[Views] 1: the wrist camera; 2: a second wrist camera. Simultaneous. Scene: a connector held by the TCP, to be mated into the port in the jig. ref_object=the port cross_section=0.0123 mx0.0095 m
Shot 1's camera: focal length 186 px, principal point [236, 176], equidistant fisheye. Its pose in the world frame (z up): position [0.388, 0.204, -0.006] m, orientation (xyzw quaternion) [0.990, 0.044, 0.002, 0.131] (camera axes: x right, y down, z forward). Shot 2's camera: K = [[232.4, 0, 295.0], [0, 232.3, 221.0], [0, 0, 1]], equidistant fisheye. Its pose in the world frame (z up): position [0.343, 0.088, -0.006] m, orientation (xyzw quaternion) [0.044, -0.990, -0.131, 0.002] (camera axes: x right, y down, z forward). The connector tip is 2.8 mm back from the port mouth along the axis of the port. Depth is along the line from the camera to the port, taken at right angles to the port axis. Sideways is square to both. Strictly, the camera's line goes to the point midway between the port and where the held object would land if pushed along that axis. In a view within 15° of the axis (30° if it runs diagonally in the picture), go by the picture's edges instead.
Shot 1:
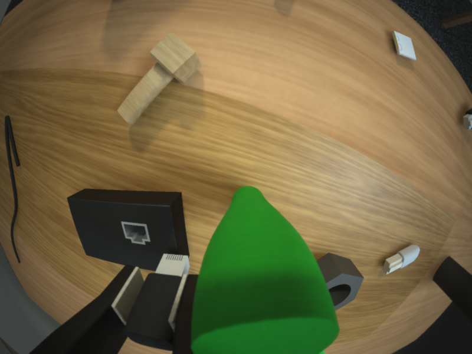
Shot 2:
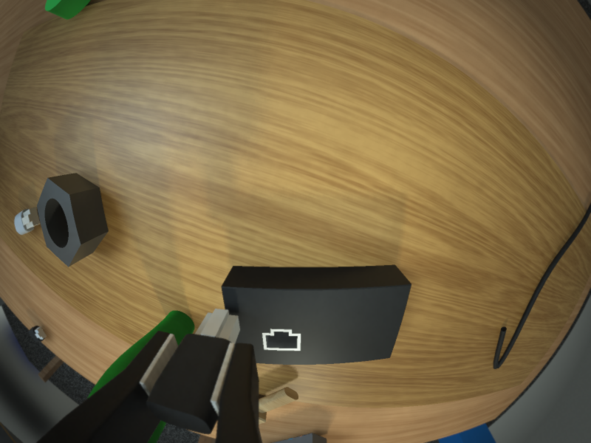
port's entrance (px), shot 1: [135, 231]
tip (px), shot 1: [176, 259]
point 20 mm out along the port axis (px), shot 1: [114, 256]
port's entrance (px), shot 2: [281, 342]
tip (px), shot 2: [224, 320]
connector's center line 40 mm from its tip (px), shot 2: [181, 411]
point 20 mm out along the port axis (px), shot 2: [278, 382]
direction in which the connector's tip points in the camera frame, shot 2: [0.03, -0.23, 0.97]
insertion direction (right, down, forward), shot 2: [0.01, -0.26, 0.97]
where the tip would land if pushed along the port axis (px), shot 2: [226, 316]
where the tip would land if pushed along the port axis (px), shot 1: [178, 256]
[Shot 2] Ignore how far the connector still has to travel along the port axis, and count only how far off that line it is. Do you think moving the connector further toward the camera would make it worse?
Yes
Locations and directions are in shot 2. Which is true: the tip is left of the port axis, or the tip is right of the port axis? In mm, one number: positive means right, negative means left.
-23.0
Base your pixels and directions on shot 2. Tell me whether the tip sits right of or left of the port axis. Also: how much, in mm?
left, 23.0 mm
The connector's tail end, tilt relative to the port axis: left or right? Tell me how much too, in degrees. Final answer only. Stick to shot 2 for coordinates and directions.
left, 2°
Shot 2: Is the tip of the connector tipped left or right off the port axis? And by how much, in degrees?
right, 2°
